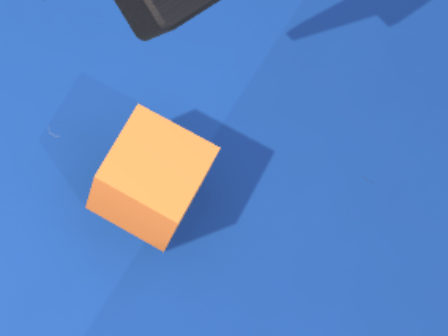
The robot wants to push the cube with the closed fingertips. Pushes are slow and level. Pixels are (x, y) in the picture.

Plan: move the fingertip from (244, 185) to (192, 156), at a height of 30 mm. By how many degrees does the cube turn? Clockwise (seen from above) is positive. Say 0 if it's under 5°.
-17
